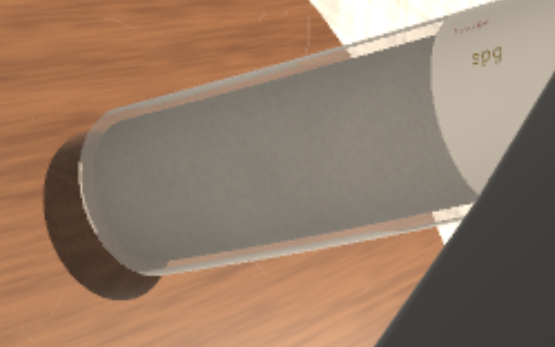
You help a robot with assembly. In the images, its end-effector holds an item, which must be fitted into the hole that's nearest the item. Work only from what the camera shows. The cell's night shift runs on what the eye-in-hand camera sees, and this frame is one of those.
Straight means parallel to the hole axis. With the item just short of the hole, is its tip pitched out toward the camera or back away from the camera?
Out toward the camera
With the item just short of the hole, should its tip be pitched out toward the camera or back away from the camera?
Back away from the camera
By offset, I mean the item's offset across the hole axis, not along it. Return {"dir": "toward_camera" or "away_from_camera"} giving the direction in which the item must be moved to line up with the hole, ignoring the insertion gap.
{"dir": "toward_camera"}
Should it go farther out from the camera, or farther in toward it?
Farther in toward the camera, 2 mm.
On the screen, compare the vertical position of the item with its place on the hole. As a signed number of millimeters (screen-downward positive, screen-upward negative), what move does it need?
+3 mm
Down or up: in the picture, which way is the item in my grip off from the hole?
up
